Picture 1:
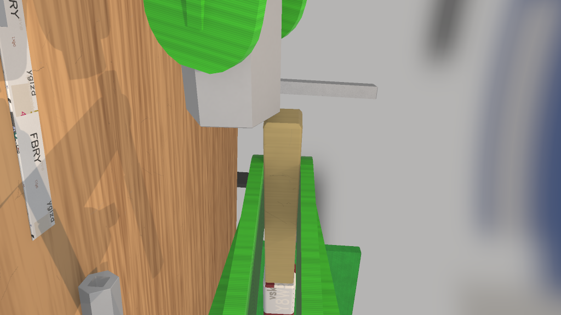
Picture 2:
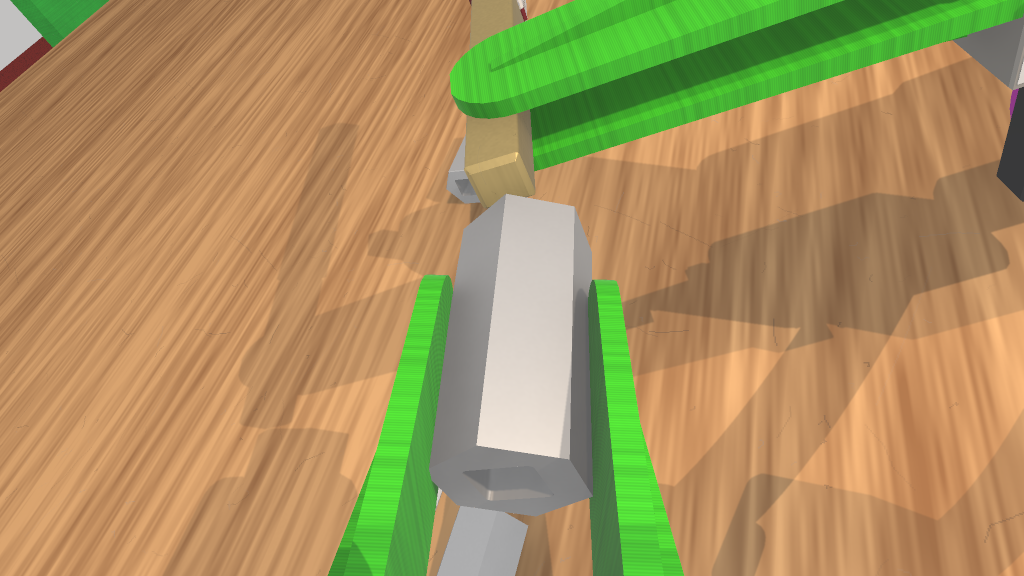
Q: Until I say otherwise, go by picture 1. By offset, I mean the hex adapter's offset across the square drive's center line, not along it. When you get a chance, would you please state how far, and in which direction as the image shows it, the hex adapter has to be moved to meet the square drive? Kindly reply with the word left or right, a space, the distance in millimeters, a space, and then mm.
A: right 12.4 mm
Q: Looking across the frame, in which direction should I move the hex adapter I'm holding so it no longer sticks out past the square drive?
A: To the right.
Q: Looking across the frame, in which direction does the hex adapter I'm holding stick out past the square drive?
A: To the left.
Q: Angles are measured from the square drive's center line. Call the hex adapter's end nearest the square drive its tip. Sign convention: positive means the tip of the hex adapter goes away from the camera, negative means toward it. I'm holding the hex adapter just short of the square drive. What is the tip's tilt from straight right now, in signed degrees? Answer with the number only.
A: -6
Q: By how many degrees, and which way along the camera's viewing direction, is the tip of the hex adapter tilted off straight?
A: 6° toward the camera
